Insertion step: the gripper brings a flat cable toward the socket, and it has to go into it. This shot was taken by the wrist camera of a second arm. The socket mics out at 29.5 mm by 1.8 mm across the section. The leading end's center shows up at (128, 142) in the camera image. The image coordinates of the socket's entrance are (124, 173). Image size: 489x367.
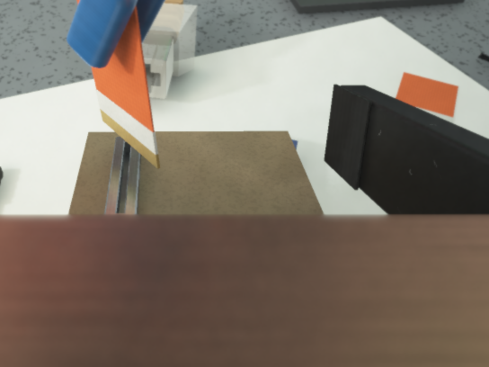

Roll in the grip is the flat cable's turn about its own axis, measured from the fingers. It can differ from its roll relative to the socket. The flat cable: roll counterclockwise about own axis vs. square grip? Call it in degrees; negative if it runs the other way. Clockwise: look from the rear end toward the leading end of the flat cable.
-20.9
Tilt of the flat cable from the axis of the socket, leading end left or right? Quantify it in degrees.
6.2° right
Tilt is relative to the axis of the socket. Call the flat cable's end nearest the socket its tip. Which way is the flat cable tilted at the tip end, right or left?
Right
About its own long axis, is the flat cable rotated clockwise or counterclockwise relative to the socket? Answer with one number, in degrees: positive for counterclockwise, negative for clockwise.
33.2
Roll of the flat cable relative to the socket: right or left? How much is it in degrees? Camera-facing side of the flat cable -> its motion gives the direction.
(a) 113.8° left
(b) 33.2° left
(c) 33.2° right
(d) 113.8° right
c
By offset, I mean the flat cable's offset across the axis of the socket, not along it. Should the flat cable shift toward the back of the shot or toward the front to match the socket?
Toward the front
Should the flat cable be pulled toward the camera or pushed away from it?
pulled
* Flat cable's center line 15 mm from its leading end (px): (119, 89)
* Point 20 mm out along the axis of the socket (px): (120, 106)
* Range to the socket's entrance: 11.8 cm
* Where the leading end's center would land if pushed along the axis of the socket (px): (130, 168)
